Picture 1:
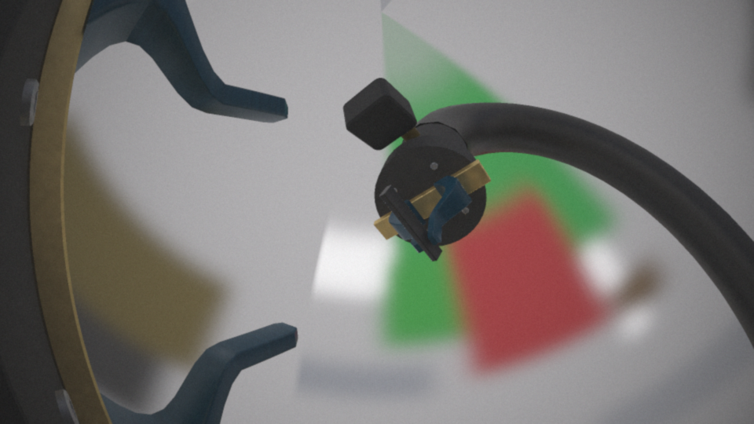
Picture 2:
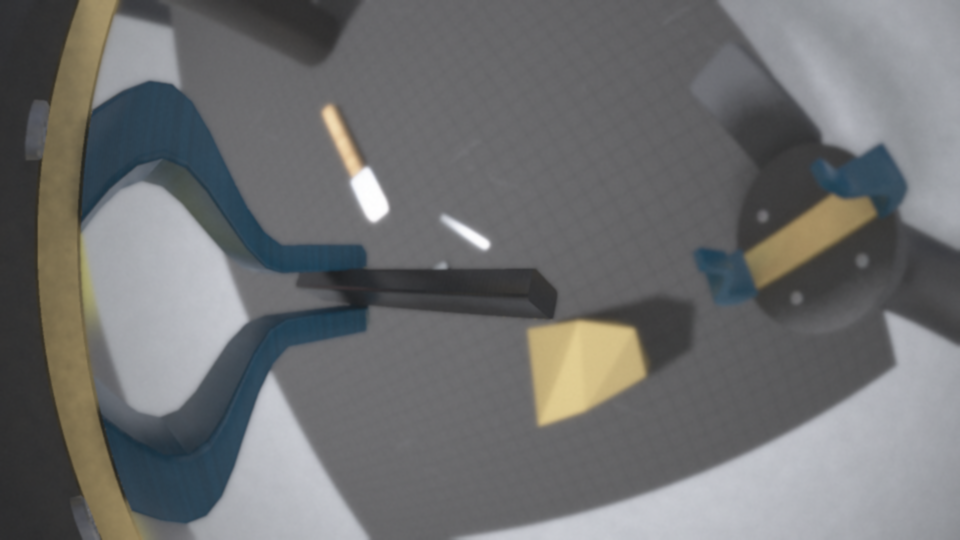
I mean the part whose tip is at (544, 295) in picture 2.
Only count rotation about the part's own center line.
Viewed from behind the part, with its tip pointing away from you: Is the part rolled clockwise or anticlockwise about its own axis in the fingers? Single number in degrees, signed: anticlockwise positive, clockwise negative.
27

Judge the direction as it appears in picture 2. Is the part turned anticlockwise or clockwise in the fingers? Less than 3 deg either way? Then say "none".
clockwise
